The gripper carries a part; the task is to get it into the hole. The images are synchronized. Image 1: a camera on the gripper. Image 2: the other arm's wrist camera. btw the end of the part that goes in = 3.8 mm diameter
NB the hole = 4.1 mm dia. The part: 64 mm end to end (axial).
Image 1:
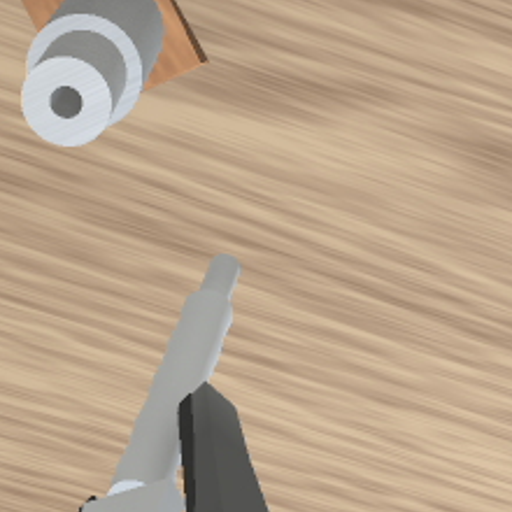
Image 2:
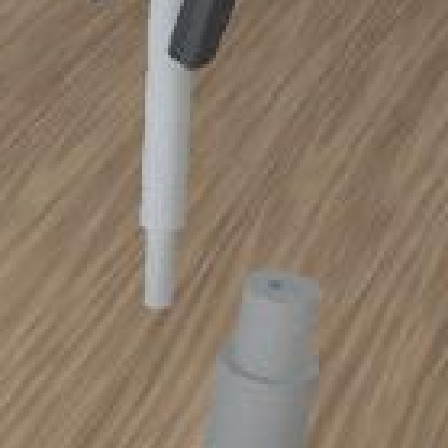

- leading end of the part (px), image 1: (224, 266)
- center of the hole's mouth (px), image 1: (66, 102)
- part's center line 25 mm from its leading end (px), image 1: (184, 372)
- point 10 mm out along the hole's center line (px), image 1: (50, 128)
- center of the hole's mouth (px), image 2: (282, 286)
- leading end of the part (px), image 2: (158, 303)
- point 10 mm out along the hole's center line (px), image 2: (293, 223)
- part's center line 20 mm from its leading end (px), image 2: (165, 159)
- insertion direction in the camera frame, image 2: [-0.14, 0.88, 0.45]
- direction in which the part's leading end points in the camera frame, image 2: [-0.06, 0.92, 0.38]
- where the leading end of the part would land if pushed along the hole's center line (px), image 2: (153, 333)
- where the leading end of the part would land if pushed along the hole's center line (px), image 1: (228, 252)
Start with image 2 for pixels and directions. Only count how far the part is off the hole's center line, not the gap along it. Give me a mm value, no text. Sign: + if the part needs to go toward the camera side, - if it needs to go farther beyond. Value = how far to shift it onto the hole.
-21.7
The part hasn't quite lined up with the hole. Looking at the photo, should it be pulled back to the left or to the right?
It should be pulled back to the right.
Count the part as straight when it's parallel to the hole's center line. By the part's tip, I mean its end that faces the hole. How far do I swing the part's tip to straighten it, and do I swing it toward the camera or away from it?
4°, away from the camera
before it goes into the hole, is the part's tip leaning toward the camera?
yes
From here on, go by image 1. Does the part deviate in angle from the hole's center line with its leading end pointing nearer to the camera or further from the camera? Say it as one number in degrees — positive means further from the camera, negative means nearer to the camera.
-6
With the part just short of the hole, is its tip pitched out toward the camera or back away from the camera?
Out toward the camera
